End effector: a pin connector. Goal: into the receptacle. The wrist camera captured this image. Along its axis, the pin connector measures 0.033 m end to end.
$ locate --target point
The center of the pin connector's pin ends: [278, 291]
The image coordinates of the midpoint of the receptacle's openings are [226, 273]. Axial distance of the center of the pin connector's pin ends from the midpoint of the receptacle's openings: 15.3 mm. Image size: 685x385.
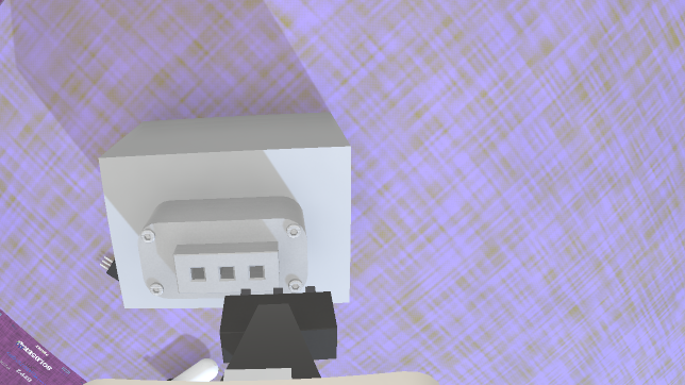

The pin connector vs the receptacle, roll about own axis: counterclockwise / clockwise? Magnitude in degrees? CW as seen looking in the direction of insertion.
0.0°
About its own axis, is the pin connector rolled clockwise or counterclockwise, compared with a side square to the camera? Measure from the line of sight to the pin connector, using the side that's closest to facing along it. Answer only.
counterclockwise
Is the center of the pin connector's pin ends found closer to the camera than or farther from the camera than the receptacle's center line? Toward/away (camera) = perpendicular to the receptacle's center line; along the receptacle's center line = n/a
closer
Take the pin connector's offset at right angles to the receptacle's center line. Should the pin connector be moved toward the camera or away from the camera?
away from the camera
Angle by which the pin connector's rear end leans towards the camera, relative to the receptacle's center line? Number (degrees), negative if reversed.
-2.0
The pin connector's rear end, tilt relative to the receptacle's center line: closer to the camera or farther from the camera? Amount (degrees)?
farther, 2.0°
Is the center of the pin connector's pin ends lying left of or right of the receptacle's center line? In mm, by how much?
right, 20.5 mm
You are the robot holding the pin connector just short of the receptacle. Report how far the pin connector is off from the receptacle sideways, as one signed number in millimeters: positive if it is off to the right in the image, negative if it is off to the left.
+20.5 mm
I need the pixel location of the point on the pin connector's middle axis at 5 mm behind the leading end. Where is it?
[278, 298]
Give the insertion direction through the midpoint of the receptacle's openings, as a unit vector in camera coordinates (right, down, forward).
[-0.01, -0.30, 0.95]
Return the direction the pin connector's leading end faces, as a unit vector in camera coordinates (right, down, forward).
[-0.01, -0.34, 0.94]
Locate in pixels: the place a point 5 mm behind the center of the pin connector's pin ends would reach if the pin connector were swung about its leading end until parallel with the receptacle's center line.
[278, 298]
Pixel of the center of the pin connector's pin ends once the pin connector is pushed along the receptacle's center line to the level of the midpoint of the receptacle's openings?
[277, 272]
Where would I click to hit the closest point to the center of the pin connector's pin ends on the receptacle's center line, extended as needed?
[223, 293]
